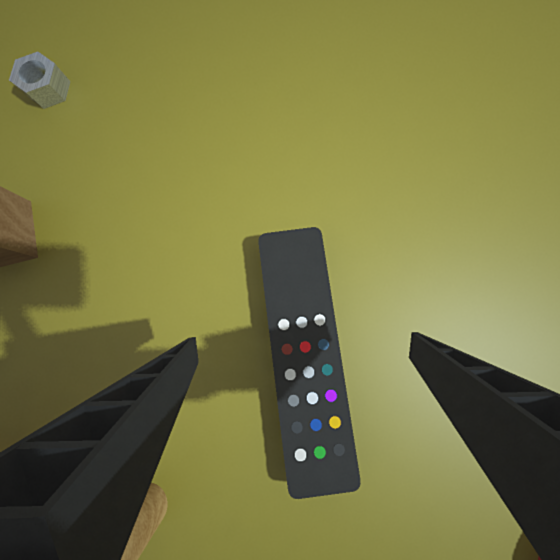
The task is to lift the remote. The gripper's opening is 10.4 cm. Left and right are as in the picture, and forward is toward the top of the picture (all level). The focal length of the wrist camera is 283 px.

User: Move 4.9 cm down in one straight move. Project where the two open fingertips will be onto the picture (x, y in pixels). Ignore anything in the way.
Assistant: (219, 343) and (377, 340)

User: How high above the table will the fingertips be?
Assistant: 1.7 cm

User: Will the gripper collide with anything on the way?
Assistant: No.

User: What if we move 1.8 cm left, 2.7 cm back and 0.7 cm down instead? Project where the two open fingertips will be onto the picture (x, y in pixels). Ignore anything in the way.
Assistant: (162, 403) and (370, 399)

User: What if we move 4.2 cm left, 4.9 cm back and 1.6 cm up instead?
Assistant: (77, 475) and (333, 470)

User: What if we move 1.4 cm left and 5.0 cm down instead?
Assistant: (198, 343) and (355, 339)

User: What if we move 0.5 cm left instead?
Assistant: (186, 349) and (399, 345)

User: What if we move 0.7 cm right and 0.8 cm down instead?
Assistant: (215, 347) and (415, 343)

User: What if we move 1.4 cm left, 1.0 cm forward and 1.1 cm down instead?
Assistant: (178, 328) and (372, 324)

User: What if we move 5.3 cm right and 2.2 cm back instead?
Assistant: (306, 397) and (525, 392)
